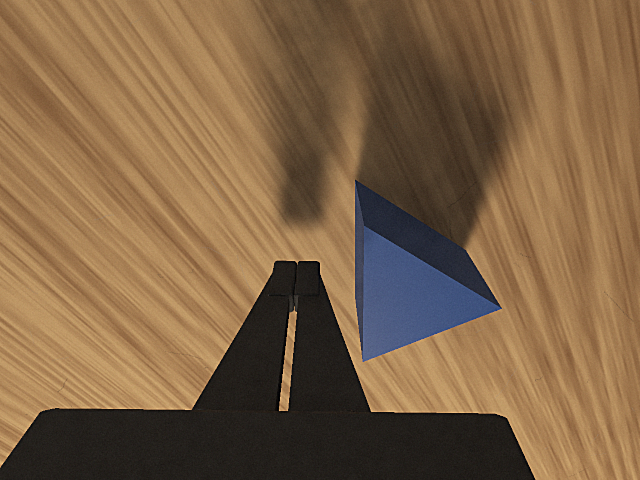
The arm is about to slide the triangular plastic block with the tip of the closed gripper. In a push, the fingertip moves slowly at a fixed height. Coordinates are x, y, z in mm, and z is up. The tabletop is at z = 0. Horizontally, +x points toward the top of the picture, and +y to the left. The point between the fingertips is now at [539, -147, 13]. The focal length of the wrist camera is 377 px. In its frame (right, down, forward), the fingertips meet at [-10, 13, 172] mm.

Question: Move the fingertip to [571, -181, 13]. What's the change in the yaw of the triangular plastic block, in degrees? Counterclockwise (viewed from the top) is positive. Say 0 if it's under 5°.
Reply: -36

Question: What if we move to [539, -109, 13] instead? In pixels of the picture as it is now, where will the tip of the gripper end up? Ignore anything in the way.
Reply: [213, 269]
